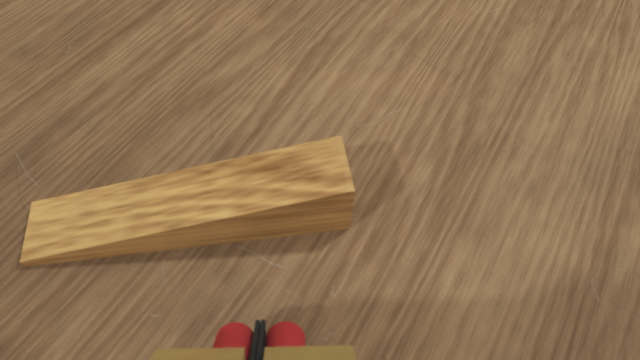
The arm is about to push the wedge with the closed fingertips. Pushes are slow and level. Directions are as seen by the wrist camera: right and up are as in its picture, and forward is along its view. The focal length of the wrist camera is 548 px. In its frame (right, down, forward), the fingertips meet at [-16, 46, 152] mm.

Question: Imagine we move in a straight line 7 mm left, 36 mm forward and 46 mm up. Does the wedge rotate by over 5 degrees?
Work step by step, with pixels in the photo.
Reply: The push goes from [261, 346] to [252, 179].
In the photo, it goes mostly up.
The center of mass is at [229, 201]. Projected to the push's height, it's at [228, 197].
The push's line passes right of the center of mass.
Pushing up, right of the center of mass, turns it counterclockwise.
Answer: Yes

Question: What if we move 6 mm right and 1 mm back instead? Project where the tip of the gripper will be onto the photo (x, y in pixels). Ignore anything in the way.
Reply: [282, 347]
